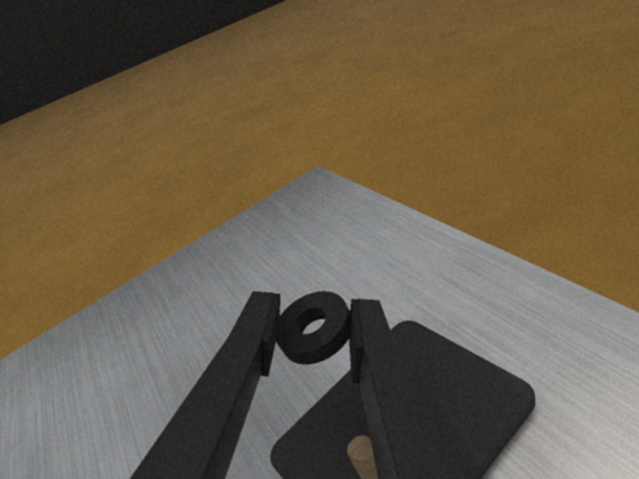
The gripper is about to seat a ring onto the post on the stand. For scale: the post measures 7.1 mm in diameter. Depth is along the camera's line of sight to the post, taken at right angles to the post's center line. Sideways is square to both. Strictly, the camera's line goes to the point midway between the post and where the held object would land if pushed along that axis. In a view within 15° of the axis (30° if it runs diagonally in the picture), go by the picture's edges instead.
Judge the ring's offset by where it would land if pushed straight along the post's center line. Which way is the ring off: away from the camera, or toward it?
away
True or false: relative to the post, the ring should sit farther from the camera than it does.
False
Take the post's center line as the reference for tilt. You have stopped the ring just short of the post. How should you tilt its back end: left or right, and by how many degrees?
Right, 4°
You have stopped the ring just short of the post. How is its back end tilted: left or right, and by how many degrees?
Left, 4°
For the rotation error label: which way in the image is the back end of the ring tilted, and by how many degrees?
Left, 4°
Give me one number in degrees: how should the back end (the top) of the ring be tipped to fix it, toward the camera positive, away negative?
+2°
